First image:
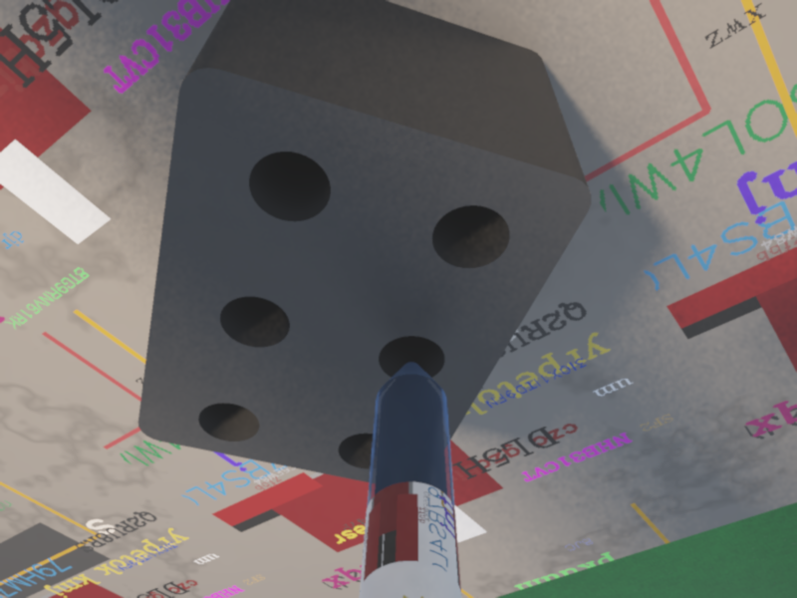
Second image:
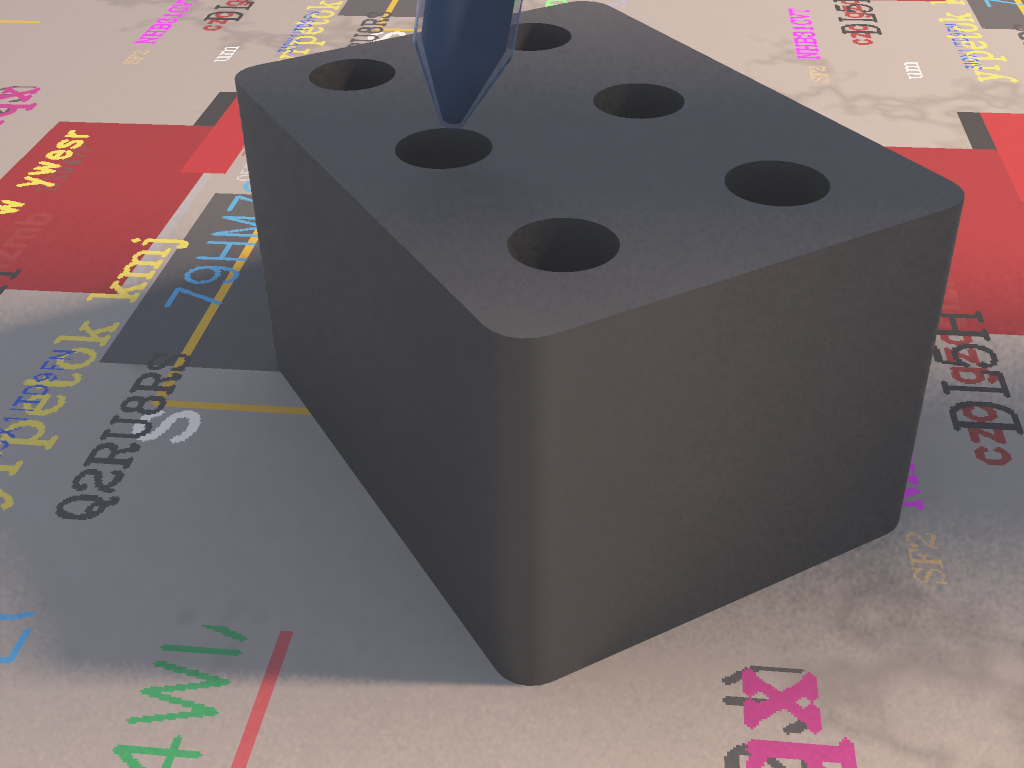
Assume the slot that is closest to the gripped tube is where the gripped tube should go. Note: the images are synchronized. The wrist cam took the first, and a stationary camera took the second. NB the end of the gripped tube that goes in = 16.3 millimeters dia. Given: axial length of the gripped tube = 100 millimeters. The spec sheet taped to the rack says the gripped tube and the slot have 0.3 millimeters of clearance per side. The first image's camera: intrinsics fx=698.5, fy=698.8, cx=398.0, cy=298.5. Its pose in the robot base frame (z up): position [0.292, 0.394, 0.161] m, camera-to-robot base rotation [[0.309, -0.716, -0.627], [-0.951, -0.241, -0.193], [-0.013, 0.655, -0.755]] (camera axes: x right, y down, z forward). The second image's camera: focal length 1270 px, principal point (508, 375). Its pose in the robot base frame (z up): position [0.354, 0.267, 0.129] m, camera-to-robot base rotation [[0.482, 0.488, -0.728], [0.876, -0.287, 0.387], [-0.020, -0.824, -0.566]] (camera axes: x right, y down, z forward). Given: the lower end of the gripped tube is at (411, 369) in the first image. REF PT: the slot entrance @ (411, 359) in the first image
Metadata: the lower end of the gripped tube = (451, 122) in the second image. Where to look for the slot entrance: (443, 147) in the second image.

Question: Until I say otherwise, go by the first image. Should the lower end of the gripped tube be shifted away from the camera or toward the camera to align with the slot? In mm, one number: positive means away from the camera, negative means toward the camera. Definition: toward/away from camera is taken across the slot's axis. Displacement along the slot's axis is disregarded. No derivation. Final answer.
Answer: 2
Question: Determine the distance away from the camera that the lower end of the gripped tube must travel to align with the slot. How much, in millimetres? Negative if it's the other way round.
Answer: 2
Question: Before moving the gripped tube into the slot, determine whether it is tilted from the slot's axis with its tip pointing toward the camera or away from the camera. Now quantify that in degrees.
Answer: away, 14°
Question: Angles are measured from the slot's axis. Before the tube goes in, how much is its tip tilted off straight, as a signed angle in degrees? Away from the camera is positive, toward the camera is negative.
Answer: +14°
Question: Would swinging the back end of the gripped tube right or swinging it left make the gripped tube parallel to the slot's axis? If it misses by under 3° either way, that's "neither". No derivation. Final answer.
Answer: neither
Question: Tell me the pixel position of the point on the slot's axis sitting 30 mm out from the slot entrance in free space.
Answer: (411, 457)
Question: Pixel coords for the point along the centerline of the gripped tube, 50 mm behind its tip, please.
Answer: (410, 518)
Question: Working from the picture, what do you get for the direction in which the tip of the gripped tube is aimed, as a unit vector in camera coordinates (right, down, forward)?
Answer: [0.02, -0.46, 0.89]
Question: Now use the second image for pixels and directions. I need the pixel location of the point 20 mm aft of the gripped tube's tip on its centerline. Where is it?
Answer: (467, 15)
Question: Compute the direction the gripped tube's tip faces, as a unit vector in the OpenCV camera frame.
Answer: [-0.16, 0.71, 0.68]
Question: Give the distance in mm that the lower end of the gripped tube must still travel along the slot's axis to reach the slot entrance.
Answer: 5 mm
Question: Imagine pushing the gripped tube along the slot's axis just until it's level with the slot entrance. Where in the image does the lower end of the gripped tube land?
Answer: (453, 151)
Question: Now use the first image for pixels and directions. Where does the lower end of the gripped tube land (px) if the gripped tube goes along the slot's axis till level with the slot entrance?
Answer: (411, 353)
